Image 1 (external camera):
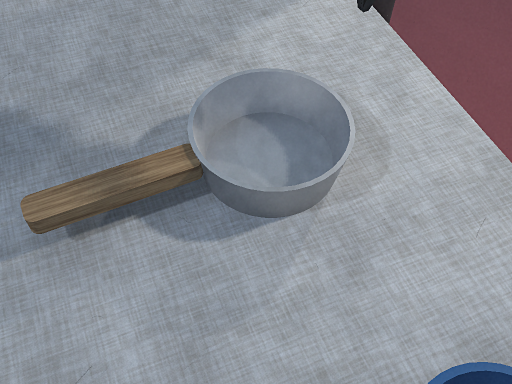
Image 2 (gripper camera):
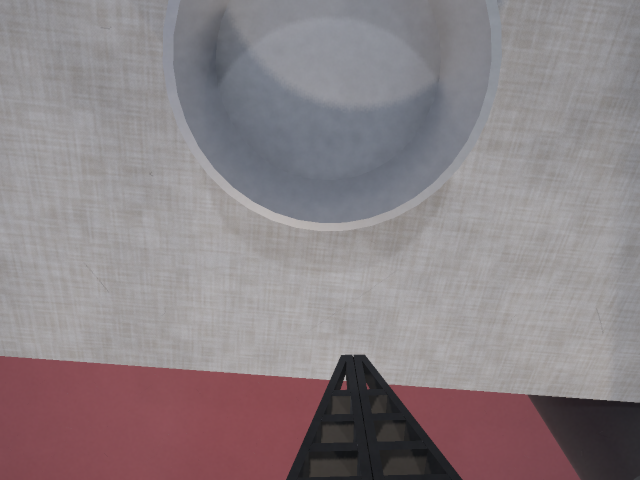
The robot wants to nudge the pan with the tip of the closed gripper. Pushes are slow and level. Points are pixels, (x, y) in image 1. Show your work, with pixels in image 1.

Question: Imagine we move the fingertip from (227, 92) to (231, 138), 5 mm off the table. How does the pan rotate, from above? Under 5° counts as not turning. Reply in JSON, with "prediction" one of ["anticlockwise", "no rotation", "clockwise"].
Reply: Center of mass: (257, 152)
Looking along the push, its line passes 17 mm right of the center of mass.
Pushing on the right turns it counterclockwise.
Answer: {"prediction": "anticlockwise"}
